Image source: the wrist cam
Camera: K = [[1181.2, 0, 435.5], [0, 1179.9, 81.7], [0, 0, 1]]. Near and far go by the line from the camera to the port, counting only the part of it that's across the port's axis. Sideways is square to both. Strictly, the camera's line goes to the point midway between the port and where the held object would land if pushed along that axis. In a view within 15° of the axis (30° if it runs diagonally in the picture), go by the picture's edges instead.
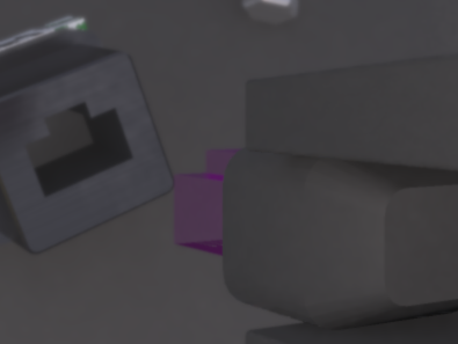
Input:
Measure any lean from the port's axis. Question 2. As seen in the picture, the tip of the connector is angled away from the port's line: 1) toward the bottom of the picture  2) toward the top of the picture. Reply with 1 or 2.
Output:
1

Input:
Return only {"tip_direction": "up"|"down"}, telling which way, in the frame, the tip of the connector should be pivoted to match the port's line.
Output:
{"tip_direction": "up"}

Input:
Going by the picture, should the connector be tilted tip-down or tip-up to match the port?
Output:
tip-up

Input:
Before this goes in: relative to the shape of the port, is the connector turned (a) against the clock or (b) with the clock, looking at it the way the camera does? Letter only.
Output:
b

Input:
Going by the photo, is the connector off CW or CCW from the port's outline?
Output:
It's off 22° CW.

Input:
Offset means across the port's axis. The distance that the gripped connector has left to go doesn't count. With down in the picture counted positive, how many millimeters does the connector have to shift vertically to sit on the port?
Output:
1 mm
